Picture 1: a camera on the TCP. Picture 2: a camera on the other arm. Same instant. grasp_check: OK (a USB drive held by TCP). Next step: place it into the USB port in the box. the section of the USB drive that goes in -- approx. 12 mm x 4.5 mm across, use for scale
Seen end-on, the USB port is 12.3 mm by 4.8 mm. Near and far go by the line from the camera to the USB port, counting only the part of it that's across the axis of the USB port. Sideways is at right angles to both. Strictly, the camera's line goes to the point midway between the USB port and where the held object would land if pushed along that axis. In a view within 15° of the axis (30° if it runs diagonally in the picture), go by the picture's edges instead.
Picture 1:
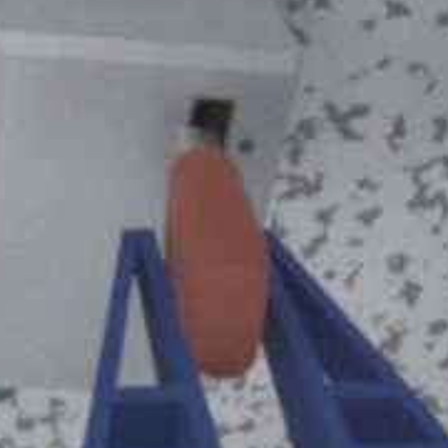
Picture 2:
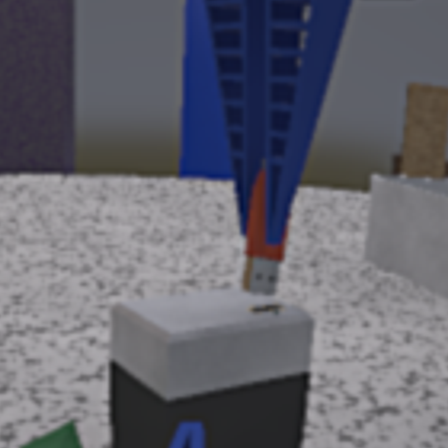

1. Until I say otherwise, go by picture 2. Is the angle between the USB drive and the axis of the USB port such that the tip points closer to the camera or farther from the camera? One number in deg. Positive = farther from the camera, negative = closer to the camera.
-14
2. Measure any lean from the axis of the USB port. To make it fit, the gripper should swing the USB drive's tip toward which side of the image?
Right
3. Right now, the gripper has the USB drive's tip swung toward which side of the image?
Left
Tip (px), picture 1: (191, 174)
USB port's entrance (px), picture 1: (206, 142)
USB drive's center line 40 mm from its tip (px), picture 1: (227, 317)
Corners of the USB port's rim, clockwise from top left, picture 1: (196, 98), (233, 101), (215, 185), (180, 183)
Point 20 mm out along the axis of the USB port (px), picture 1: (242, 233)
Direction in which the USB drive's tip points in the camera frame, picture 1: [0.13, -0.40, 0.91]
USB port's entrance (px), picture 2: (266, 308)
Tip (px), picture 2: (258, 293)
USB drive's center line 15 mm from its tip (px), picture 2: (265, 249)
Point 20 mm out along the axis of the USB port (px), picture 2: (270, 250)
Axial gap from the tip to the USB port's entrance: 4.7 mm
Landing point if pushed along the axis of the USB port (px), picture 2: (257, 306)
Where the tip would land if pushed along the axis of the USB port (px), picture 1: (184, 154)
